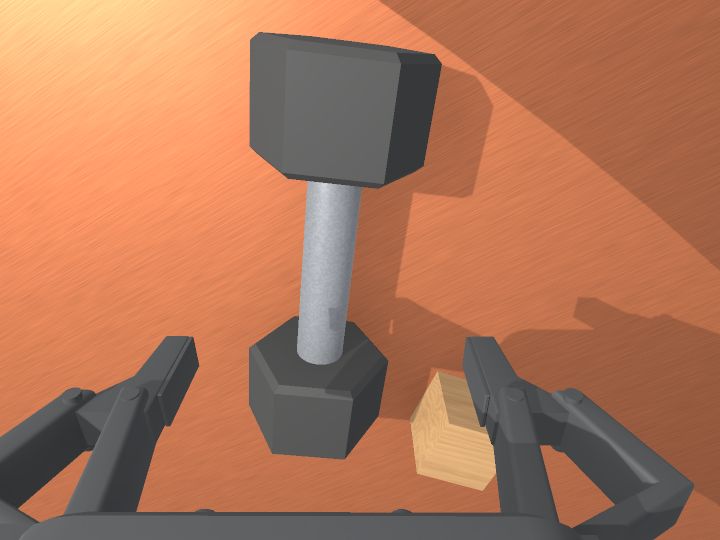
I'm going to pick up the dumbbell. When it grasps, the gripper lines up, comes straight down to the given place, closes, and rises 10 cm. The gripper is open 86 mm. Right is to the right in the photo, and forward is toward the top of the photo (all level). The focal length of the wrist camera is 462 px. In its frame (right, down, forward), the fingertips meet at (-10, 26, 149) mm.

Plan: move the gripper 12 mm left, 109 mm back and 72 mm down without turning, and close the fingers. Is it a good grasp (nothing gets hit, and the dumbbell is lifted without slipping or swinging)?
No

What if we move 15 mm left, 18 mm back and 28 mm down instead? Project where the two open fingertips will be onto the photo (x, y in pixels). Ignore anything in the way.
(189, 342) and (407, 343)

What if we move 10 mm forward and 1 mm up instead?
(189, 326) and (468, 327)

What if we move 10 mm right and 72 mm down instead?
(267, 253) and (454, 253)

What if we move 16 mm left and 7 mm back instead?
(150, 367) and (411, 367)

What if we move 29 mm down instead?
(221, 302) and (448, 302)

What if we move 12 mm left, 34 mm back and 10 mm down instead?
(187, 407) and (416, 408)

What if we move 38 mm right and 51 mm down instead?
(324, 275) and (529, 275)

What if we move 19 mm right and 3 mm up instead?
(254, 357) and (526, 357)
